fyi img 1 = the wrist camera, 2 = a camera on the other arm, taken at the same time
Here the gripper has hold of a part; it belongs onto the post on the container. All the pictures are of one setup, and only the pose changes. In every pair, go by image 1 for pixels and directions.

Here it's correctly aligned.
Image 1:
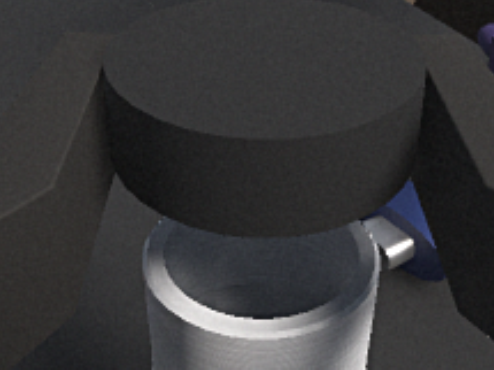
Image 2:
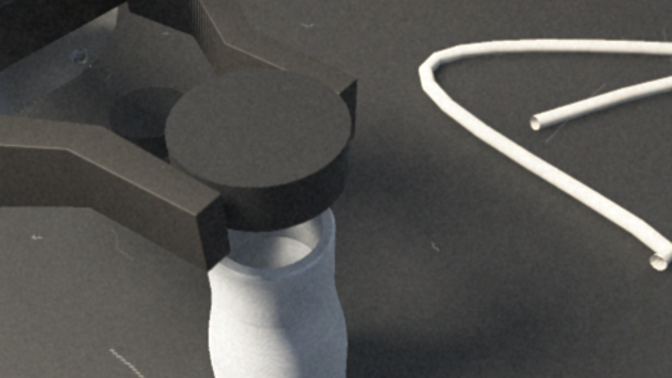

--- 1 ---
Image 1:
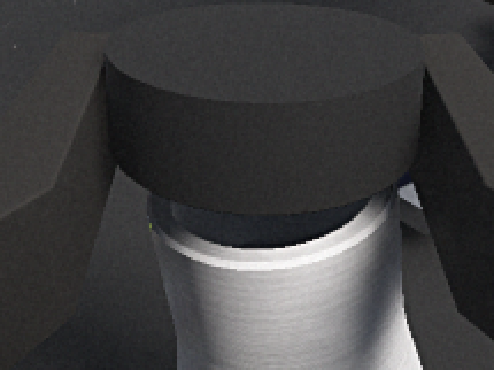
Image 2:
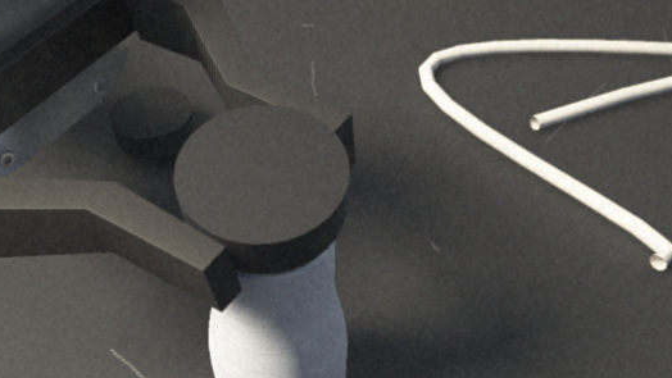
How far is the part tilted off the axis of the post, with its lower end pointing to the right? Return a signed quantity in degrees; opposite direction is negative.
-7.2
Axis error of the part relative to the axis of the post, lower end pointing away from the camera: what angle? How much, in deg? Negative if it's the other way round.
-5.3
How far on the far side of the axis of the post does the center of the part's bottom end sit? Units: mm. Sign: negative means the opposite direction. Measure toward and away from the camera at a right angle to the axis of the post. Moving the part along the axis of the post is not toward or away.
0
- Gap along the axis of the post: 7 mm
